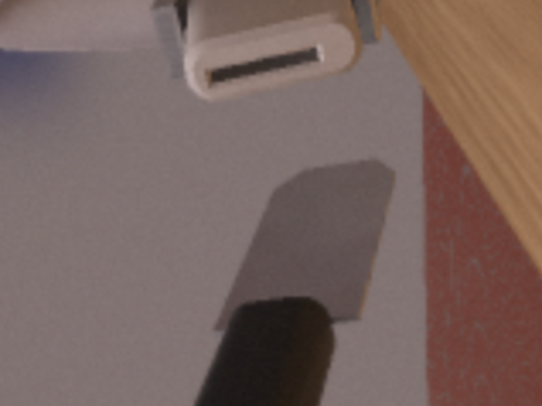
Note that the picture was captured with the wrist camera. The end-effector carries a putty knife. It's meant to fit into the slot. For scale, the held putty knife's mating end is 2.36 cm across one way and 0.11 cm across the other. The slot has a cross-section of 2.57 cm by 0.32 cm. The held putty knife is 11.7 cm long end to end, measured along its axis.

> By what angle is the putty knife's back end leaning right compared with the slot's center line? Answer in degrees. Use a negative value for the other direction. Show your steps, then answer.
Tip at (340, 165)
50 mm back along its center line: (294, 298)
If it were straight, that would be at (368, 299)
The difference has a component of 72.5 px left
At about 6.3 px/mm, that's 72.5 / 6.3 = 11.5 mm
Its back end leans asin(11.5 / 50) = 13° that way, so its tip points right
Final answer: -13
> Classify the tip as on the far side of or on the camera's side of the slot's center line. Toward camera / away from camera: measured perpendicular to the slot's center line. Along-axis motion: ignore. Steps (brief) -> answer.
Tip at (340, 165), slot at (264, 66)
Gap along the axis ≈ 53.4 mm
Pushed straight in, it lands at (319, 67)
Its miss has a component of 9.1 px away from the camera
Scale that way ≈ 4.21 px/mm
Offset = 9.1 / 4.21 = 2.2 mm
Final answer: far side
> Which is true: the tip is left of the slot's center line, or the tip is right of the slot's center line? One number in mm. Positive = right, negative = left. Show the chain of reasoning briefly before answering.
Tip at (340, 165), slot at (264, 66)
Gap along the axis ≈ 53.4 mm
Pushed straight in, it lands at (319, 67)
Its miss has a component of 54.7 px right
Scale that way ≈ 4.32 px/mm
Offset = 54.7 / 4.32 = 12.7 mm
Final answer: 12.7
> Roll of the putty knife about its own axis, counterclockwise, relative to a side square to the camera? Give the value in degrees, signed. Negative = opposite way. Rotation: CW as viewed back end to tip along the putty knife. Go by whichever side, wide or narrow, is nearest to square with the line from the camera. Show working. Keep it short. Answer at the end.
Across its tip, its midline runs from (304, 170) to (376, 159)
Square to the camera, that would run from (304, 152) to (375, 177)
So it's rolled about 30° counterclockwise
Final answer: 30
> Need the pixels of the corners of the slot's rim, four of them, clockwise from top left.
(208, 72), (317, 48), (320, 61), (212, 85)
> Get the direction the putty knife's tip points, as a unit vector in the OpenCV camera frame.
[0.18, -0.58, 0.79]
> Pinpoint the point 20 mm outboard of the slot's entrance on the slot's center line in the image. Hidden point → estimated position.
(267, 99)
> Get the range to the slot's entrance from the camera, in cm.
27.5 cm
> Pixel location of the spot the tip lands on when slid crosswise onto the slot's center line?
(274, 165)
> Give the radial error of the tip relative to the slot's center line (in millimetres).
12.8
